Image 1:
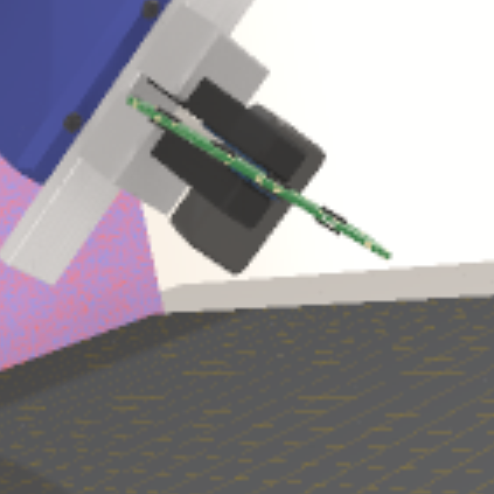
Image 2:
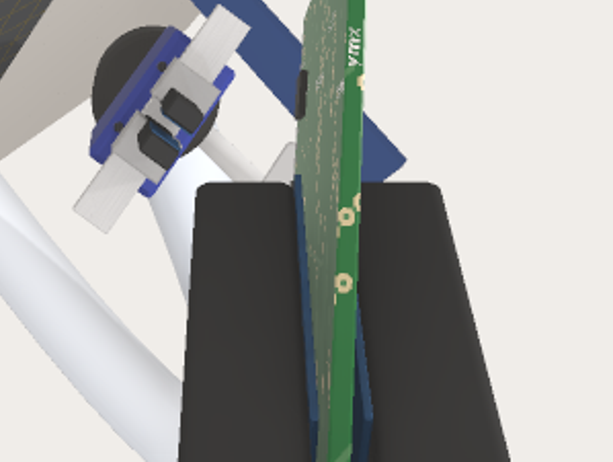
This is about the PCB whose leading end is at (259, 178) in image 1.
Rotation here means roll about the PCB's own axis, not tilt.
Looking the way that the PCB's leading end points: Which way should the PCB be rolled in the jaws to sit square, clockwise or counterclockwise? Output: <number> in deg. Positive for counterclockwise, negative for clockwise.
5
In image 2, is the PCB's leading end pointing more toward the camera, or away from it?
away
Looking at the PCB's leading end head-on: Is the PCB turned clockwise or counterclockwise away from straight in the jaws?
counterclockwise
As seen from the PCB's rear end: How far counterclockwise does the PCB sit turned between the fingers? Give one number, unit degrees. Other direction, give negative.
-5
